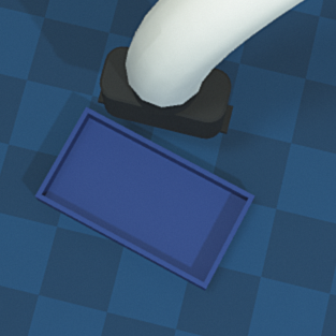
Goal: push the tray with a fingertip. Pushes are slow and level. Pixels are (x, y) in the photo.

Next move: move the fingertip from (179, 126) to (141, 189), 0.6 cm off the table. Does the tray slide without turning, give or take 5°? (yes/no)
no
